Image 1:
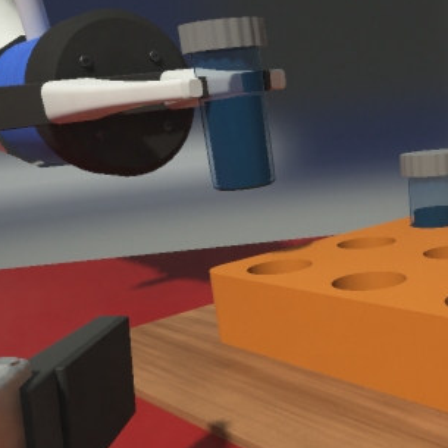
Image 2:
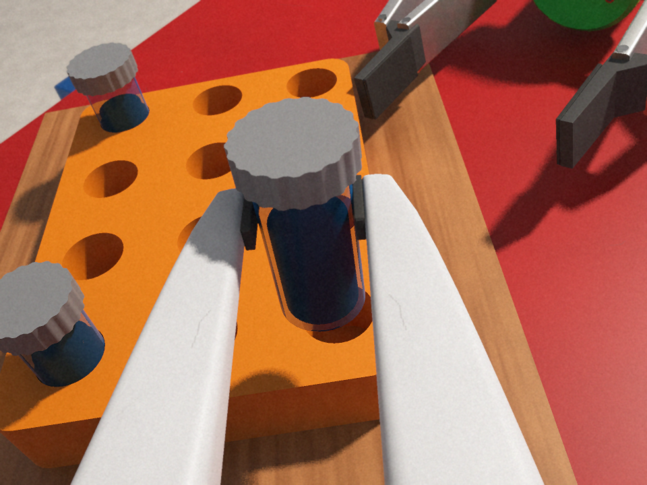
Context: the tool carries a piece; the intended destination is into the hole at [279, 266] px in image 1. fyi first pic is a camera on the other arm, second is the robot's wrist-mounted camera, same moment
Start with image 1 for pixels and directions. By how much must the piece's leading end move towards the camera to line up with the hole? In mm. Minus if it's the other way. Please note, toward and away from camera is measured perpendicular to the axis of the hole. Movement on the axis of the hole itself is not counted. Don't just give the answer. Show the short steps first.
Image 1: tip at [244, 185], hole at [279, 266]
Image 2: tip at [323, 299], hole at [337, 312]
Let g be the gap along the axis, d the offset away from image 1's camera, and s the offset to the right in image 1
s ≈ -9.5 mm
In image 1 it looks 32.9 mm out along the axis: 0.98 g + 0.21 d = 32.9
In image 2 it looks 4.6 mm out along the axis: 0.61 g - 0.59 d + 0.53 s = 4.6
Solving: g = 30.3 mm, d = 15.0 mm
So: 15.0

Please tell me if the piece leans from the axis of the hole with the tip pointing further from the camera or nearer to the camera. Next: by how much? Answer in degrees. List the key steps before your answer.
If it were straight, the piece would be seen about 85° from end-on
It's seen about 82° from end-on
Its top leans 85 - 82 = 3° nearer to the camera, so its tip points further from the camera
So: Further, 3°

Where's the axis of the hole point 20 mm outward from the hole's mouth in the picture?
[273, 214]

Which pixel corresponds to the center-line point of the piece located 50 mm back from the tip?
[224, 48]

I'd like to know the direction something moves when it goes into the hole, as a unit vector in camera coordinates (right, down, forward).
[0.09, 0.95, 0.31]

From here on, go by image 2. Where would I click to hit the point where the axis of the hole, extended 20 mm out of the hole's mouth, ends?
[328, 275]

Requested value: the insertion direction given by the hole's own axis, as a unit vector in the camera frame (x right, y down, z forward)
[0.16, 0.68, 0.72]

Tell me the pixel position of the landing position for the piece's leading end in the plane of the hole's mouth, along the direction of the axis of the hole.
[338, 356]

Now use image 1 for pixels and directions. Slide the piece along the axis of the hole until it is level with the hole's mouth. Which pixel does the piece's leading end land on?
[254, 261]

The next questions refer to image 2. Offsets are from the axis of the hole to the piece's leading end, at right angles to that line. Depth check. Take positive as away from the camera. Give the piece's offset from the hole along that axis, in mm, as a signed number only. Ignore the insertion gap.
-17.8

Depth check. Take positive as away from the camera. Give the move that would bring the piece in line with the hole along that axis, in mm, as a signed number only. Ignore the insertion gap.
+17.8
